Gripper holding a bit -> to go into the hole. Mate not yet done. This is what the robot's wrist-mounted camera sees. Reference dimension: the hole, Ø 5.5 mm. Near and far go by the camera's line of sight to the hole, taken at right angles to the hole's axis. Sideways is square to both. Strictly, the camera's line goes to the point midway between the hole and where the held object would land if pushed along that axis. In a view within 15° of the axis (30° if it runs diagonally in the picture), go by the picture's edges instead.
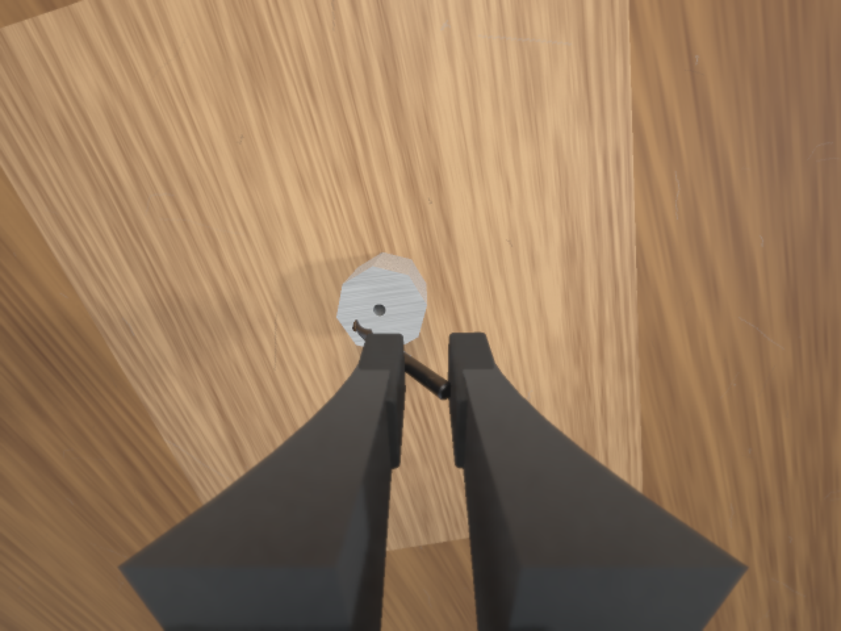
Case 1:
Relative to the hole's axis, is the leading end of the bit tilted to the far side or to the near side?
far side
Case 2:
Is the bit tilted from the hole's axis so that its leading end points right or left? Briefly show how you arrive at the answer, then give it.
Leading end at (355, 325)
50 mm back along its center line: (435, 383)
If it were straight, that would be at (313, 403)
The difference has a component of 104.1 px right
At about 4.12 px/mm, that's 104.1 / 4.12 = 25.3 mm
Its tail end leans asin(25.3 / 50) = 30° that way, so its leading end points left
So: left
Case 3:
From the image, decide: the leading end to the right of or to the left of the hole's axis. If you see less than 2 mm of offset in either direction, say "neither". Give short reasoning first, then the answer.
Leading end at (355, 325), hole at (379, 310)
Gap along the axis ≈ 23.5 mm
Pushed straight in, it lands at (365, 305)
Its miss has a component of 14.3 px left
Scale that way ≈ 2.33 px/mm
Offset = 14.3 / 2.33 = 6.1 mm
So: left
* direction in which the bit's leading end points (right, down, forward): [-0.55, -0.27, 0.79]
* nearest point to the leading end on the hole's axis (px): (371, 330)
